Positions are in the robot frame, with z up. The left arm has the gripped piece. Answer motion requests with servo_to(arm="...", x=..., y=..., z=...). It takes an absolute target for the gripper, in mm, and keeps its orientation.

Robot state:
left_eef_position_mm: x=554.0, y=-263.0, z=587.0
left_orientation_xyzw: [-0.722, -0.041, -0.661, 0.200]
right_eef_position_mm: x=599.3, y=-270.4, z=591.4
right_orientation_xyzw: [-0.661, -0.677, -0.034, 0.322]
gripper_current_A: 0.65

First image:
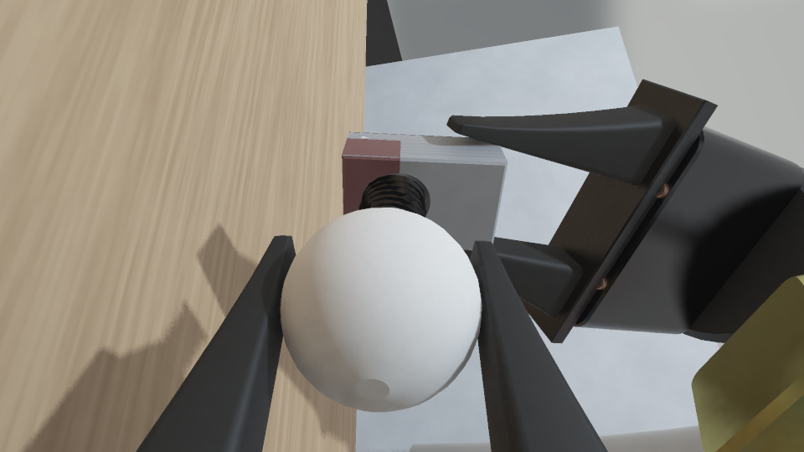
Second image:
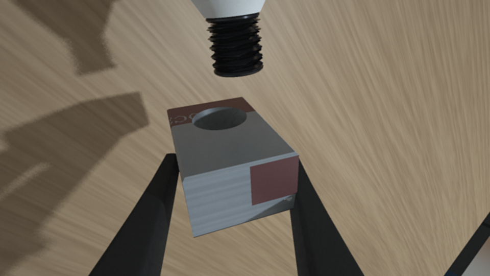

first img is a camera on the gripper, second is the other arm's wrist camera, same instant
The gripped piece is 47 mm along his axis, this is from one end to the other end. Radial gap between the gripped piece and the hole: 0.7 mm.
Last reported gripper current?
0.65 A

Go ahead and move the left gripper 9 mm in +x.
servo_to(arm="left", x=563.0, y=-263.0, z=587.0)
